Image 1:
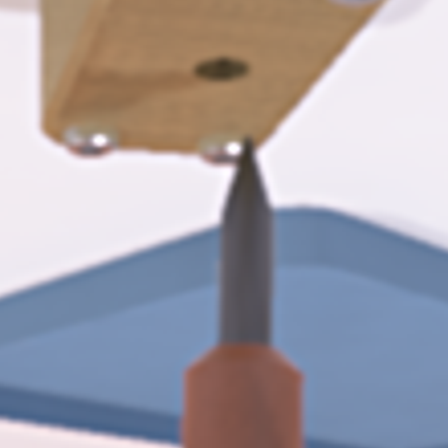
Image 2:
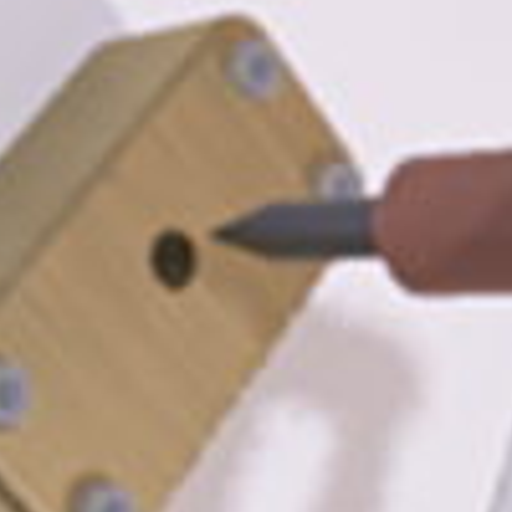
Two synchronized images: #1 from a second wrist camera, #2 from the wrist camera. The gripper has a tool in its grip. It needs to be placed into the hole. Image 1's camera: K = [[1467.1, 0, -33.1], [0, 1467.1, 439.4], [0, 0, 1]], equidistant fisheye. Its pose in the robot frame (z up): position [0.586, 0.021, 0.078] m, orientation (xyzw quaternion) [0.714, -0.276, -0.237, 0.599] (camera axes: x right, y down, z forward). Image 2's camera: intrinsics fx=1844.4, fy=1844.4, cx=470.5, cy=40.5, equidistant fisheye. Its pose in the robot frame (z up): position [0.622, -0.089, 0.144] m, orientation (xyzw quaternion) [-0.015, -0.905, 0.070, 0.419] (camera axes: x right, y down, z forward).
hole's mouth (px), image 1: [222, 69]
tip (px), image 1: [248, 137]
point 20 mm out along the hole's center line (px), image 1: [231, 266]
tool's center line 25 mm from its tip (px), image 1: [243, 391]
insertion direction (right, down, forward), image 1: [0.01, -0.99, 0.17]
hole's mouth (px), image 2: [174, 259]
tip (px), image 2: [211, 234]
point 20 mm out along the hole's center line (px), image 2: [334, 245]
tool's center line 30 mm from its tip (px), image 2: [492, 223]
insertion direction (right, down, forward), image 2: [-0.76, 0.14, 0.64]
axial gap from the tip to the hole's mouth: 6.9 mm
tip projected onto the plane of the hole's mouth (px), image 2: [160, 239]
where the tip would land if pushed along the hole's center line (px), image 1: [244, 72]
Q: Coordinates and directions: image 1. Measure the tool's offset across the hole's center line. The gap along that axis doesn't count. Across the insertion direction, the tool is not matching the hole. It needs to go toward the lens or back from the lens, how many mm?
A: Toward the lens, 0.8 mm.
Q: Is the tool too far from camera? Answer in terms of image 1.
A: Yes
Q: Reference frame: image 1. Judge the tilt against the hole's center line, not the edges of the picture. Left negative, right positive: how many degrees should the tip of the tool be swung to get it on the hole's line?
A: -3.2°
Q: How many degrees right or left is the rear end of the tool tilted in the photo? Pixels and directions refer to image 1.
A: 3.2° left.
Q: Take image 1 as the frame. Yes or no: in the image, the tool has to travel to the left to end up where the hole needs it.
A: Yes
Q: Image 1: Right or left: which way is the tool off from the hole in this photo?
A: It's off to the right.
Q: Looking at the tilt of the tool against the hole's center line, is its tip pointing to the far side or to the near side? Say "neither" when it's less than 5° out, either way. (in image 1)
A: neither
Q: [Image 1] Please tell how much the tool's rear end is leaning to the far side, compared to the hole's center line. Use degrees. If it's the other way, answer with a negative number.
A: -0.7
